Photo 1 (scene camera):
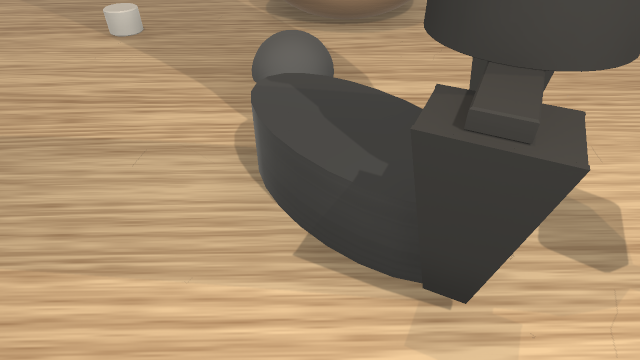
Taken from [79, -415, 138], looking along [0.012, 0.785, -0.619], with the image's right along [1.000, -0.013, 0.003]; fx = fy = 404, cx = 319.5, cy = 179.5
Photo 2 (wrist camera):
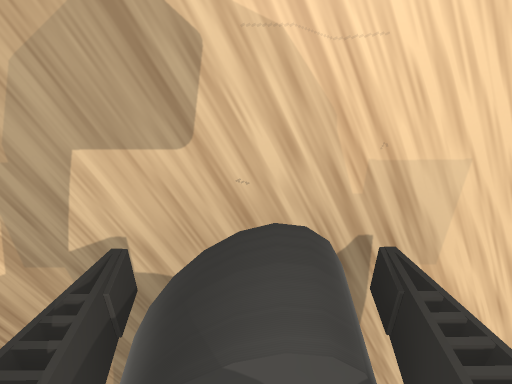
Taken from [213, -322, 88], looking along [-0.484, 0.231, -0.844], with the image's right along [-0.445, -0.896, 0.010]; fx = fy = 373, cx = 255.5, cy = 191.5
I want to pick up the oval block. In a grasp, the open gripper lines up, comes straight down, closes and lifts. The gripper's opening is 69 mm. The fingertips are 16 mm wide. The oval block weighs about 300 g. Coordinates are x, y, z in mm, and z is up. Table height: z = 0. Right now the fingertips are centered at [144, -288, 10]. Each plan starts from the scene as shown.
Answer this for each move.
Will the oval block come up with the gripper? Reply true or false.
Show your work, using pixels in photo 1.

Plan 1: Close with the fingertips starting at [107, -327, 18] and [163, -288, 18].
Open fingertips: [394, 293] and [508, 214]
Their height above the table: 18 mm
Way in: clear.
The fingers overlap it by 25 mm from their tips.
They meet a corner or a slope.
That's too steep for friction to hold.
Answer: false

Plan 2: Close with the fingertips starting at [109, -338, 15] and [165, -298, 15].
Open fingertips: [404, 323] and [520, 236]
Their height above the table: 15 mm
Way in: clear.
The fingers overlap it by 28 mm from their tips.
They meet a corner or a slope.
That's too steep for friction to hold.
Answer: false
